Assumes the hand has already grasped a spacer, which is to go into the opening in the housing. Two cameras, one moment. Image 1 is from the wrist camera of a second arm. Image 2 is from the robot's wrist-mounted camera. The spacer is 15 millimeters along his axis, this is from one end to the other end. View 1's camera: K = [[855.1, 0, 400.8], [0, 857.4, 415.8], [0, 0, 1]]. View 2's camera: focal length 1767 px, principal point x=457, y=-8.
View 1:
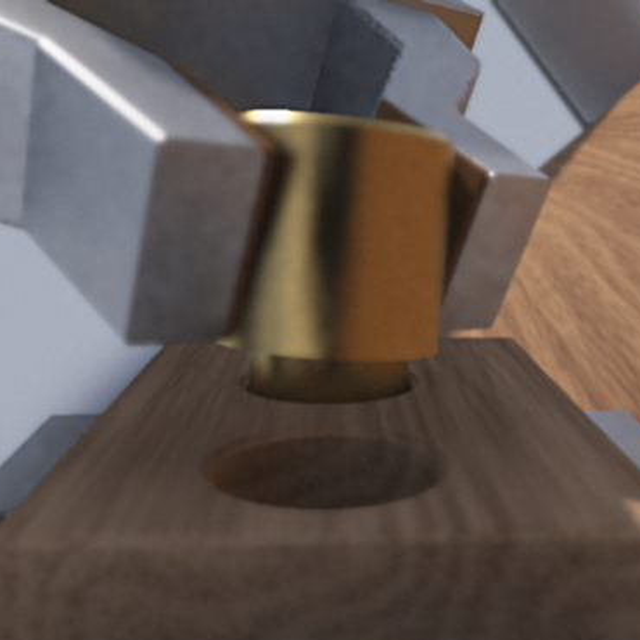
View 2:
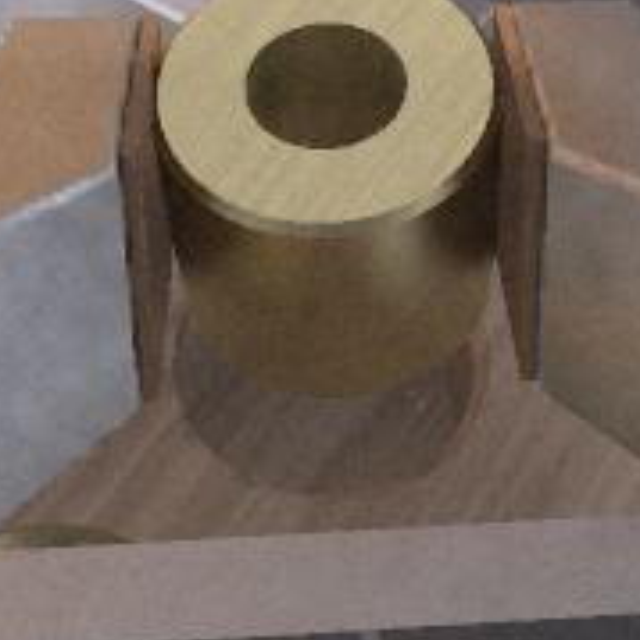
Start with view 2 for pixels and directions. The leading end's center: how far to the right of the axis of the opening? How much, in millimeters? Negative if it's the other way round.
0.1
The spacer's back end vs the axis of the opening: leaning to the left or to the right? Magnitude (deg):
6° left
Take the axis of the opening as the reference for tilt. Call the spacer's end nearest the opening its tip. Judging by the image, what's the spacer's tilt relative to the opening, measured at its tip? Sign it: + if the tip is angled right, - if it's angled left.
6°
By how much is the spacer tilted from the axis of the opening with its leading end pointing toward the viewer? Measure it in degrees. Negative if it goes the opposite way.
-2
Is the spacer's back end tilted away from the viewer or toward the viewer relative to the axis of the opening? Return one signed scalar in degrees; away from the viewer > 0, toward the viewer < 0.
-2
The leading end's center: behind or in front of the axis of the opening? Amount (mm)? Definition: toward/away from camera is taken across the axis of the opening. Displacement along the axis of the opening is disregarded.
0.1 mm in front
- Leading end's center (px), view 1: x=323, y=342
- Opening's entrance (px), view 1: x=327, y=461
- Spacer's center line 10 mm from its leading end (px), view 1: x=332, y=204
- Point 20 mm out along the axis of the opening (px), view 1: x=324, y=196
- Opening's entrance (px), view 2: x=326, y=350
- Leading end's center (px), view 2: x=338, y=258
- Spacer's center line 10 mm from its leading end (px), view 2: x=330, y=148
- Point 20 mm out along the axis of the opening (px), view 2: x=349, y=135
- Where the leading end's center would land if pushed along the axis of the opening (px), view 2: x=328, y=352
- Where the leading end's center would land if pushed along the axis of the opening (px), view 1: x=325, y=461
